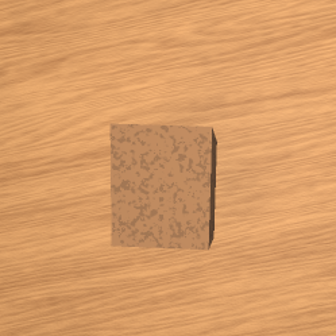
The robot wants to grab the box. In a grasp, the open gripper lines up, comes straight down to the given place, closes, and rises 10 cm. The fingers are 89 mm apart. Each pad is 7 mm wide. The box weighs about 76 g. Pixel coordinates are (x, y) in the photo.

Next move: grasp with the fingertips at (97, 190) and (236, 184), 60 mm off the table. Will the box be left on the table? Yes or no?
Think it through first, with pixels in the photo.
Way in: clear.
The fingers overlap it by 4 mm from their tips.
Width at the pads: 63 mm
Once gripped, the pads press on it about 5° from head-on.
Weight: about 76 g
Center of mass: (169, 188), 1 mm horizontally from the middle of where it's gripped
The pads can hold that.
Answer: No
